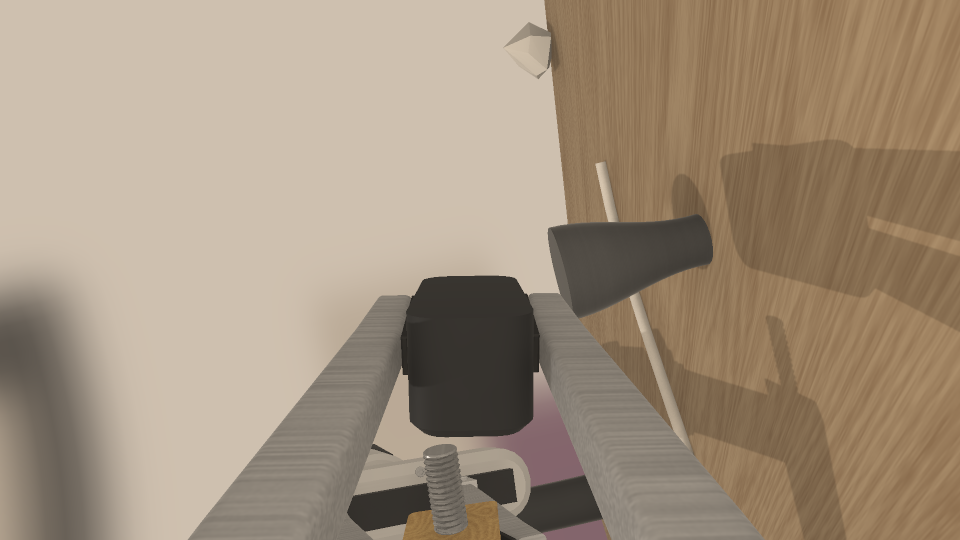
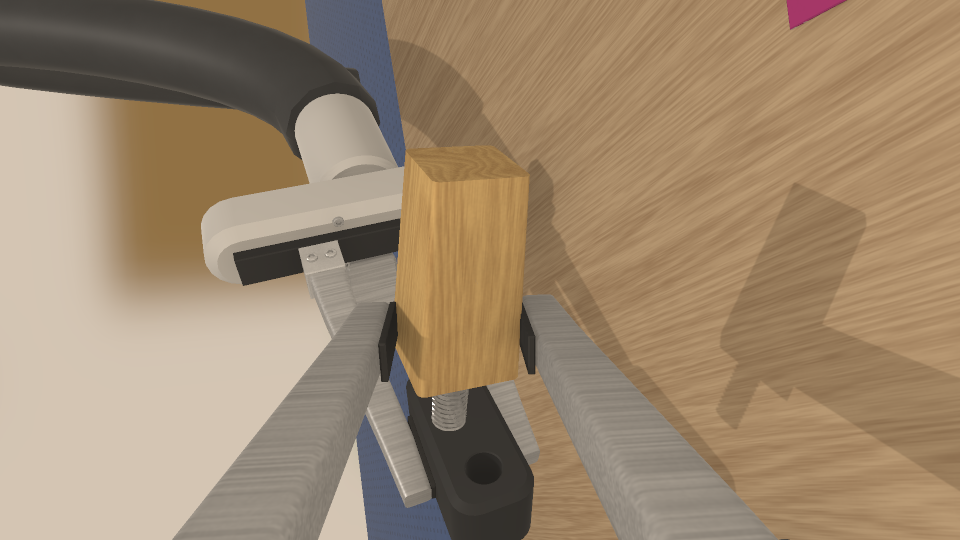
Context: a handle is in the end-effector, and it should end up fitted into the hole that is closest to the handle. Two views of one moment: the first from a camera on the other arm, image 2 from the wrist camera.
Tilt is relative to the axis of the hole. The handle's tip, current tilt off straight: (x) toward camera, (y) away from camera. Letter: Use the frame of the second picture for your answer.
x
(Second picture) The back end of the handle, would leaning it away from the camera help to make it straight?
No
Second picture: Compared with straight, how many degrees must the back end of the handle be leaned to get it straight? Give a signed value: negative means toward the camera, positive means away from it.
-7.9°
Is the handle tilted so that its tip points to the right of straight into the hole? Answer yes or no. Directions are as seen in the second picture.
no
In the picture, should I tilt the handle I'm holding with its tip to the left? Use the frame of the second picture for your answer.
No
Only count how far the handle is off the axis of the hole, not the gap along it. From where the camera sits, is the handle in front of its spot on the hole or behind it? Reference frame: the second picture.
behind
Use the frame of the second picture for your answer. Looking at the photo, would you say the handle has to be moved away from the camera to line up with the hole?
No
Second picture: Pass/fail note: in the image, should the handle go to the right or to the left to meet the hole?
To the right
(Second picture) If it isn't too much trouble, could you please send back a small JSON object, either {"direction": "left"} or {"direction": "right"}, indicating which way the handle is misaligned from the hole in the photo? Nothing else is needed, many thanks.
{"direction": "left"}
